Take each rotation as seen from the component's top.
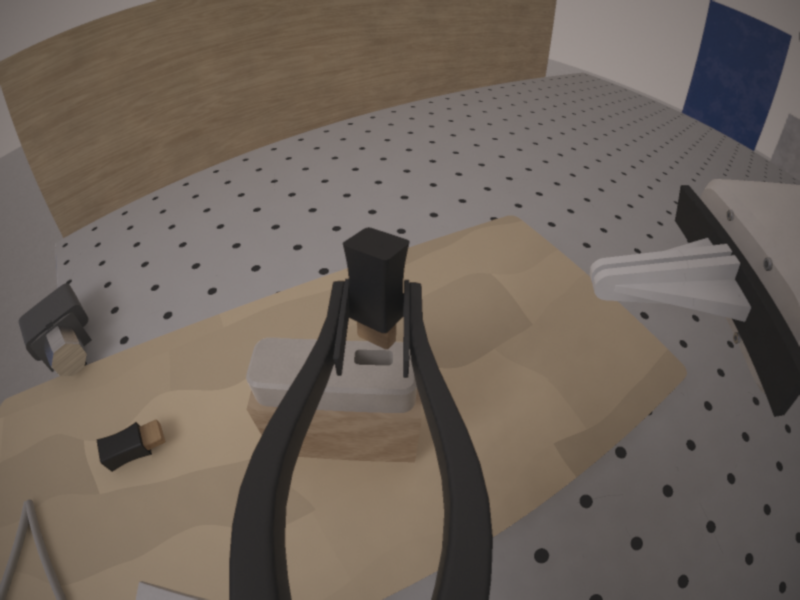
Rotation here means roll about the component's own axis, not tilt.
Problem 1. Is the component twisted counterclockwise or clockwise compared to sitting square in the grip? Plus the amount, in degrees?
clockwise, 32°
